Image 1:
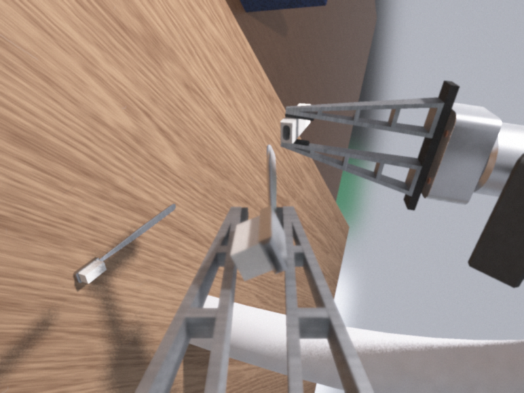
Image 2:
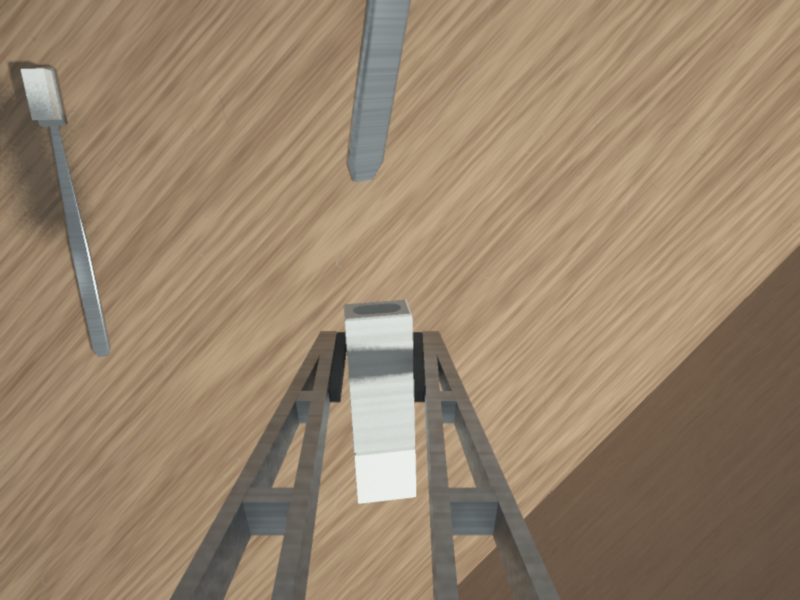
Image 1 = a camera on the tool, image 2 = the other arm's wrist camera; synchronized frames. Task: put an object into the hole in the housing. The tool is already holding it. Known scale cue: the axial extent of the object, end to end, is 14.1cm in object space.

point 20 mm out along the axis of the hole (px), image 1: (277, 142)
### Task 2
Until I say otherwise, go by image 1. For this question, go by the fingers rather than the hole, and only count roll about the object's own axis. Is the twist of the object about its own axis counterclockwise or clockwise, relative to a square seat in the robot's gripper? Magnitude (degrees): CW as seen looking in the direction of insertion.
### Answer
24 degrees counterclockwise
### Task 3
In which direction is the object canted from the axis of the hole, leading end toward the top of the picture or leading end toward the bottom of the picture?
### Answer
down
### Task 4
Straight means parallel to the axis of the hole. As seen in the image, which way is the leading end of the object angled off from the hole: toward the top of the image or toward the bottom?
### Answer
bottom
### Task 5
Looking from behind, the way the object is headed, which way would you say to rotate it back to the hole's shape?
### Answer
Clockwise.
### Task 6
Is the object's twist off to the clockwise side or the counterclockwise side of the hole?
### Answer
counterclockwise
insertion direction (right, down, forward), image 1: [0.34, -0.44, 0.83]
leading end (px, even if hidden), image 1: (270, 149)
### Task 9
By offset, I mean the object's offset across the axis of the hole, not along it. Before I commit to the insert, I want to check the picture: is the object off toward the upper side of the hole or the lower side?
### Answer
It's off toward the lower side in the picture.
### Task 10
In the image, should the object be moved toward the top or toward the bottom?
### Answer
Top
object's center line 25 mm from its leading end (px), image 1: (271, 158)
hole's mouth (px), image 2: (376, 308)
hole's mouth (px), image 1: (286, 132)
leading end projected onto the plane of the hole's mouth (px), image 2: (369, 307)
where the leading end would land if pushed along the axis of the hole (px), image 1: (284, 135)
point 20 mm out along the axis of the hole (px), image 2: (372, 224)
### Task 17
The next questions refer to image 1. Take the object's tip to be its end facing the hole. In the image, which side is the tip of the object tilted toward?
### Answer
Left
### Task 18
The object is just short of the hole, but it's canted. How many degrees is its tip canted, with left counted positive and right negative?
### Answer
+19°
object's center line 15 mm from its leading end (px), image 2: (372, 110)
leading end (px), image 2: (362, 178)
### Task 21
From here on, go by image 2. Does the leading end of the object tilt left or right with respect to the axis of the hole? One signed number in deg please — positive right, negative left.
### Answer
-10
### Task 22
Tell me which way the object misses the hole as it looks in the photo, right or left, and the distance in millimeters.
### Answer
Left, 1.7 millimeters
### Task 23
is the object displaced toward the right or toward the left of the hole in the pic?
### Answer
toward the left
